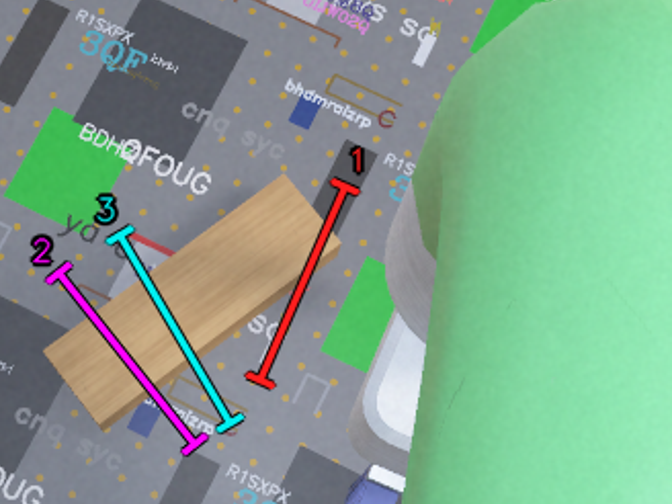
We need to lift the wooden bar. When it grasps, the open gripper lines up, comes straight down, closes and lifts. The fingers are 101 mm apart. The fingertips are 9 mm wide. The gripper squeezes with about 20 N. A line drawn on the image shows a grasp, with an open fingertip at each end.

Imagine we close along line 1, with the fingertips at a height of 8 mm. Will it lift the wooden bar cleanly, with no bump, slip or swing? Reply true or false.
false
